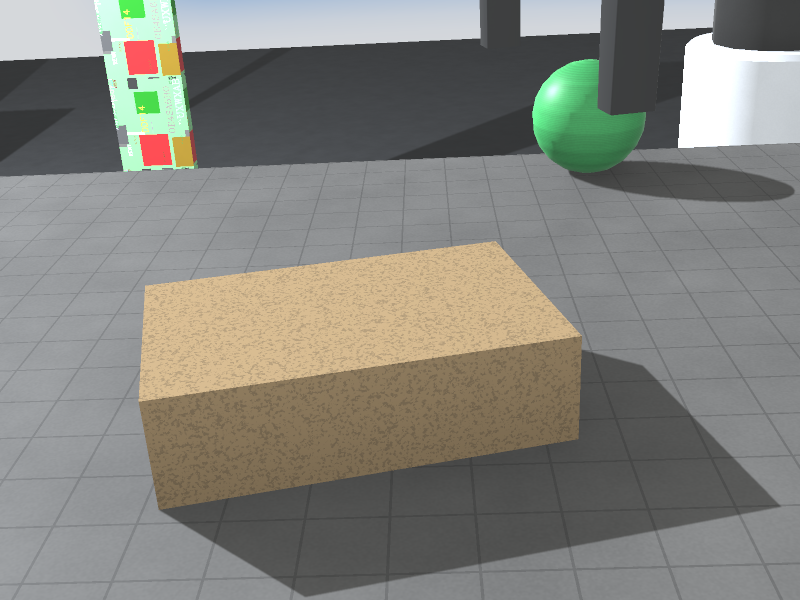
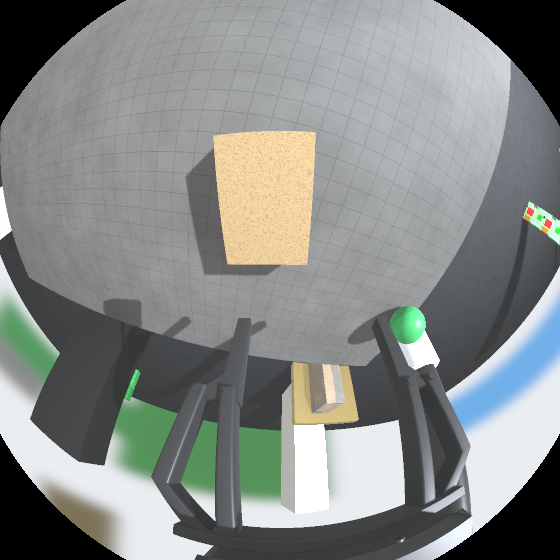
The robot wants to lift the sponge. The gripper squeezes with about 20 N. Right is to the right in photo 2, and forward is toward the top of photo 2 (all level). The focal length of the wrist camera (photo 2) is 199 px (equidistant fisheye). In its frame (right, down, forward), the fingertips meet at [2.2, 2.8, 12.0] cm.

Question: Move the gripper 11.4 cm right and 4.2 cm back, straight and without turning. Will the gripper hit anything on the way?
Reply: No

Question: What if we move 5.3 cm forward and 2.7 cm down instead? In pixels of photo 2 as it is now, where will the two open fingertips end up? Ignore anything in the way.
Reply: [249, 224] and [381, 230]

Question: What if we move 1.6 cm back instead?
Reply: [253, 338] and [366, 336]

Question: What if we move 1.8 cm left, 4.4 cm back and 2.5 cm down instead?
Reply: [240, 333] and [331, 334]

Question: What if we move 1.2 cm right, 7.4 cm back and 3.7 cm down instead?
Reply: [274, 343] and [350, 341]

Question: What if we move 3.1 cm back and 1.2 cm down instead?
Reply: [257, 337] and [357, 336]

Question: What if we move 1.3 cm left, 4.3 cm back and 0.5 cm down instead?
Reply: [242, 352] and [340, 352]

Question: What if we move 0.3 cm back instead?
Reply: [251, 326] and [372, 325]
